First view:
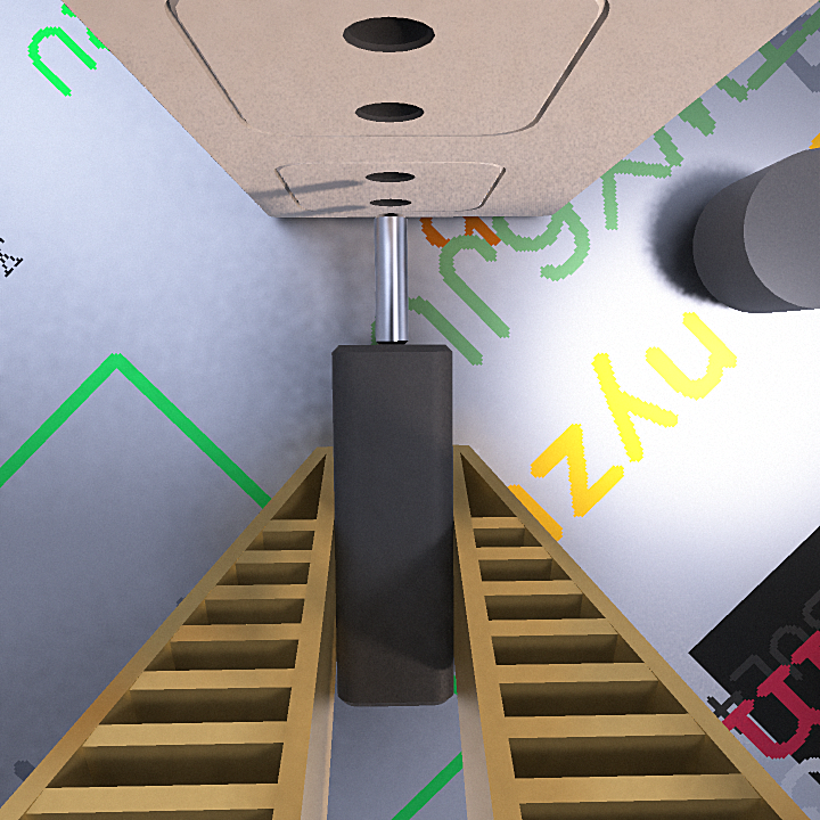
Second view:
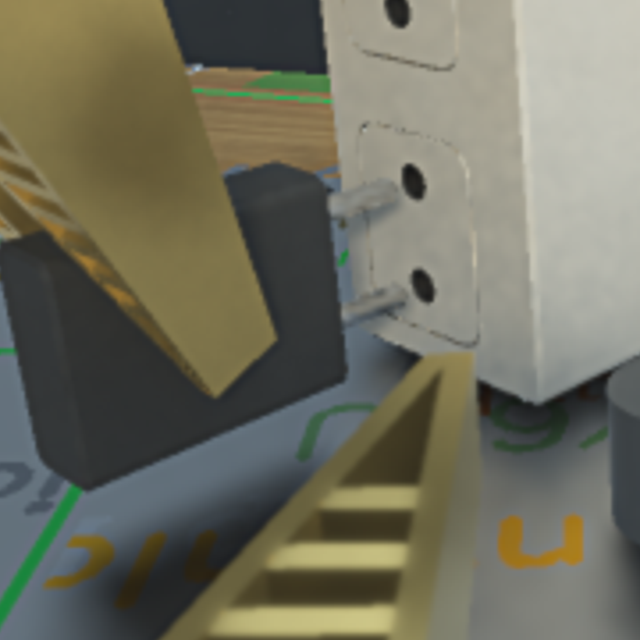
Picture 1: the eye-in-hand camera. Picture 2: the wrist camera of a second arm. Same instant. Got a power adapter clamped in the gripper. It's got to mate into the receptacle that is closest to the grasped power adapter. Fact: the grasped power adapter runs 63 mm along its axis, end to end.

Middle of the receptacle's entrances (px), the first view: (390, 191)
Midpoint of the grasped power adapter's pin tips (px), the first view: (390, 225)
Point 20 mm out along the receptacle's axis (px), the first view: (392, 331)
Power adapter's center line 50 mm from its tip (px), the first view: (394, 567)
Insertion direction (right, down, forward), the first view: [-0.01, -1.00, -0.08]
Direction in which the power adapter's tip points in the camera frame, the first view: [-0.01, -1.00, -0.08]
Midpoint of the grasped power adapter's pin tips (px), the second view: (395, 242)
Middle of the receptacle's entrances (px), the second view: (418, 234)
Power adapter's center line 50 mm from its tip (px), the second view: (126, 339)
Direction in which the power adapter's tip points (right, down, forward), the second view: [0.68, -0.30, 0.67]
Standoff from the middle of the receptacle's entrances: 4.9 mm
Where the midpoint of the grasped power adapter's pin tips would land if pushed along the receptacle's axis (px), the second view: (418, 234)
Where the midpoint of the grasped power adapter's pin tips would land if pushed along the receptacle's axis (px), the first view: (390, 190)
